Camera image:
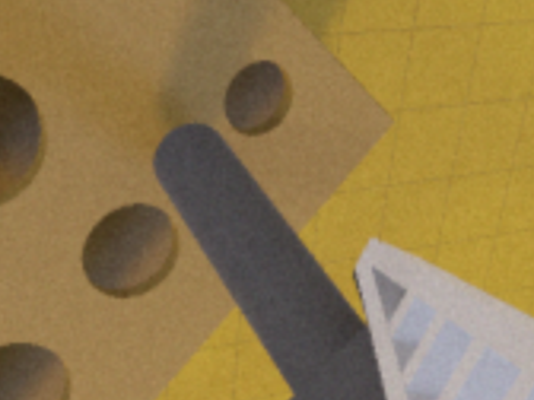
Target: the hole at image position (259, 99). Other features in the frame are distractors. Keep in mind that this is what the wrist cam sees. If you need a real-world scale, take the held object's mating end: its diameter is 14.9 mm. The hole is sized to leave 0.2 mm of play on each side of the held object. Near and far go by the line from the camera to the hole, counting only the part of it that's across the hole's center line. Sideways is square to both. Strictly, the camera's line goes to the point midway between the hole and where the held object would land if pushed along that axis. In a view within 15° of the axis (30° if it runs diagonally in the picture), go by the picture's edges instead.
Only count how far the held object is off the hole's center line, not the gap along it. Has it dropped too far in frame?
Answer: Yes
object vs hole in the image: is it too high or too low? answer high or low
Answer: low
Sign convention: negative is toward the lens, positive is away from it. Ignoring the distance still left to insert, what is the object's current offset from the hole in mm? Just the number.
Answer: -8.4
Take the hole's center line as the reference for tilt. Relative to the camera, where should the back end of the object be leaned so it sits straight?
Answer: Away from the camera
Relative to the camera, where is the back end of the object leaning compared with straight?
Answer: Toward the camera
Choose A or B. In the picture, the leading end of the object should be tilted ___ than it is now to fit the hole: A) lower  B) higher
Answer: A
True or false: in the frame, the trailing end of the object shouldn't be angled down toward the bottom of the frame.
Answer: True
